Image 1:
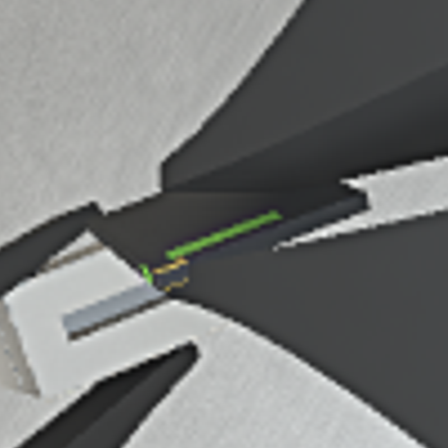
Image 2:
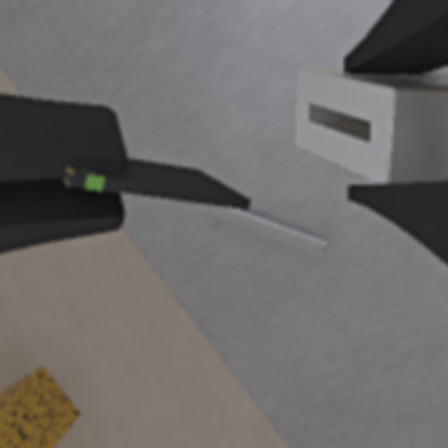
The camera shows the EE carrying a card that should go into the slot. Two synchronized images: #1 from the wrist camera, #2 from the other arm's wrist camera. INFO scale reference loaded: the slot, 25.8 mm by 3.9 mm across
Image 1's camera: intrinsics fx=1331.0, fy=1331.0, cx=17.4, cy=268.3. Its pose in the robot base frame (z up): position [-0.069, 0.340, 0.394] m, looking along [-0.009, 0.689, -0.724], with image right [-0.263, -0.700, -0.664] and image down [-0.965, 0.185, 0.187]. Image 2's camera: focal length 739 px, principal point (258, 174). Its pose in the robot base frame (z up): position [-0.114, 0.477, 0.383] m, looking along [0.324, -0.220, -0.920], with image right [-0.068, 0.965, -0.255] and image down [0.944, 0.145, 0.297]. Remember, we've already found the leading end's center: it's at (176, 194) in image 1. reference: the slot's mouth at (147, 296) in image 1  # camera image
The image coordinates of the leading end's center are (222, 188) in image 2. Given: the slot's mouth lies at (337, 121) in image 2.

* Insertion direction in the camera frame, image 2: [0.93, -0.06, 0.36]
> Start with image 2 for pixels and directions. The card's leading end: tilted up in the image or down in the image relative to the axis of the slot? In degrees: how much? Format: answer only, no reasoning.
12 deg down
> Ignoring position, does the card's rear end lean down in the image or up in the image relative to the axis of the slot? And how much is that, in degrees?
12 deg up
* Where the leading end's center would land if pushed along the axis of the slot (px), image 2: (328, 181)
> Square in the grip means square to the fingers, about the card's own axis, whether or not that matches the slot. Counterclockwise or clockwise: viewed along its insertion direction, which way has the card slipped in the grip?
It has slipped counterclockwise in the grip.
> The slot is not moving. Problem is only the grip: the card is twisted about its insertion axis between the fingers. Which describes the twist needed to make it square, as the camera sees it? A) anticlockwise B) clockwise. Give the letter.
B
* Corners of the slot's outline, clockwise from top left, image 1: (60, 317), (222, 250), (231, 275), (70, 342)
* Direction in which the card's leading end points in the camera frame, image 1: [-0.17, -0.21, 0.96]
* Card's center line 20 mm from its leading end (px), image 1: (226, 221)
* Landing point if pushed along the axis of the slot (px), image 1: (130, 208)
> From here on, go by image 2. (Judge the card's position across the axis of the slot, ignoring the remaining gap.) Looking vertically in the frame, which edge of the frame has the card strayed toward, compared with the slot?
The bottom edge
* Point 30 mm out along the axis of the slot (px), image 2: (186, 126)
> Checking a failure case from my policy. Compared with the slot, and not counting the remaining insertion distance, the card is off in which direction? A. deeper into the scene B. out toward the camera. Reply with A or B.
A
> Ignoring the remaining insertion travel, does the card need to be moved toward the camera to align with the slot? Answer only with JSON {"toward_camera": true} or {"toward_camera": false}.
{"toward_camera": true}
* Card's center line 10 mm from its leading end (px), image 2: (174, 181)
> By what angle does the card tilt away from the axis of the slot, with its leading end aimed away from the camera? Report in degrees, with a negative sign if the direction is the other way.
8
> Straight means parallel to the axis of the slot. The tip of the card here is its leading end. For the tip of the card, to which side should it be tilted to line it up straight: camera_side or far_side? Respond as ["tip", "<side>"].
["tip", "camera_side"]
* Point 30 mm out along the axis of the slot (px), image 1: (215, 291)
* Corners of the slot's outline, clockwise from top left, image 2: (309, 102), (371, 121), (370, 143), (308, 120)
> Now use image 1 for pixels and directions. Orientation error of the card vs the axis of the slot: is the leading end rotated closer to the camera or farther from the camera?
Farther
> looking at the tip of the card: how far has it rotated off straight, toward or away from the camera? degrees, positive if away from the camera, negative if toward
+3°
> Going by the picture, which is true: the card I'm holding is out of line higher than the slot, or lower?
higher
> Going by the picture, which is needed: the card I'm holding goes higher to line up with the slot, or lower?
lower
